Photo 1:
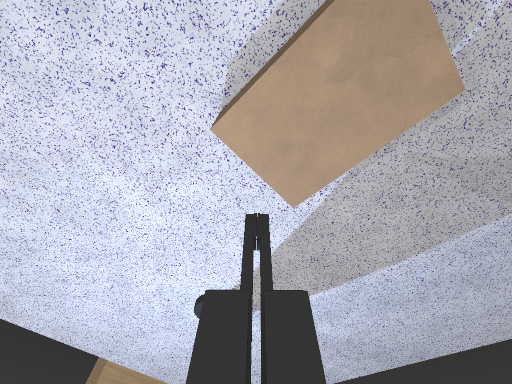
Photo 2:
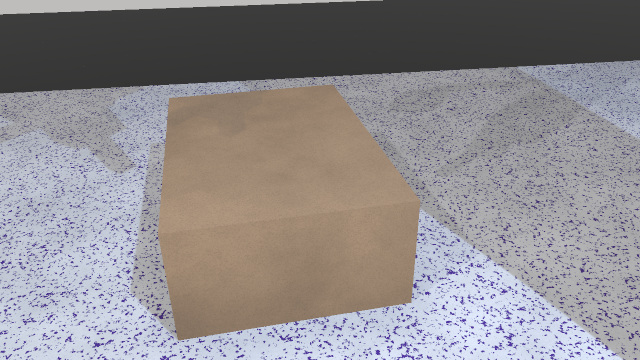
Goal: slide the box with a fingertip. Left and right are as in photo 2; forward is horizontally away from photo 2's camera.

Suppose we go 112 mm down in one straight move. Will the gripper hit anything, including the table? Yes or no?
No
